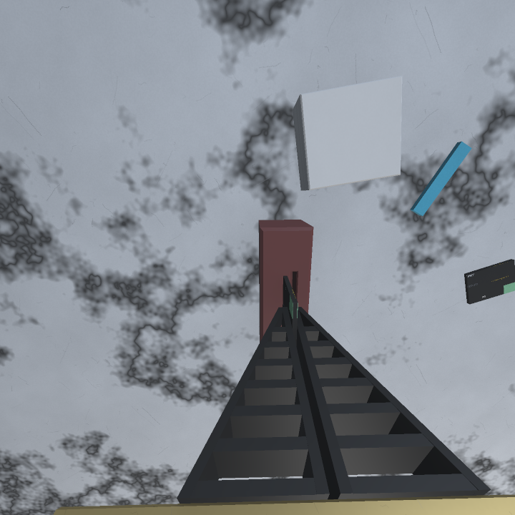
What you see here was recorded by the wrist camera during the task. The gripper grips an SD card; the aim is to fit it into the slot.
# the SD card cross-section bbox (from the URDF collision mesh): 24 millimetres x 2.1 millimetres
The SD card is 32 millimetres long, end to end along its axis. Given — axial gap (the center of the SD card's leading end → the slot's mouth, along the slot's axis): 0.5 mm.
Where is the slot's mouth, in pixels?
(293, 293)
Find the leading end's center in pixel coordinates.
(284, 296)
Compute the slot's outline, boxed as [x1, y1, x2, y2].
[289, 271, 297, 314]
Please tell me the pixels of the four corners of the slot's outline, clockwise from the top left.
(290, 271), (297, 271), (295, 314), (289, 314)
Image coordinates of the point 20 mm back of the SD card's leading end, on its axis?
(290, 315)
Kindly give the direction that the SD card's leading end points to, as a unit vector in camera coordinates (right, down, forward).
[0.00, -0.25, 0.97]
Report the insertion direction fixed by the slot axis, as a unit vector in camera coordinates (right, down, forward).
[-0.01, -0.28, 0.96]
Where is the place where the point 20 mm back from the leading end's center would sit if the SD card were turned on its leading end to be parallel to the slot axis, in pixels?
(290, 316)
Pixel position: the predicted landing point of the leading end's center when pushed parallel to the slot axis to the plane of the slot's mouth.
(284, 296)
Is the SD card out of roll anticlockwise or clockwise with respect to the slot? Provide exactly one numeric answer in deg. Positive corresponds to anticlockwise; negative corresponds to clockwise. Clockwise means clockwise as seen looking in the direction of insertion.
0
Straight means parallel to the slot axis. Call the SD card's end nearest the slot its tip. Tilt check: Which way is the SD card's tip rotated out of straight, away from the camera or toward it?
The tip is rotated 2° away from the camera.
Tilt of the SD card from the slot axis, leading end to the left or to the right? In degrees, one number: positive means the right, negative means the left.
0
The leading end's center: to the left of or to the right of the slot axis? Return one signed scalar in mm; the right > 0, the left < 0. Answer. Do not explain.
-5
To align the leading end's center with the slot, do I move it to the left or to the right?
Right
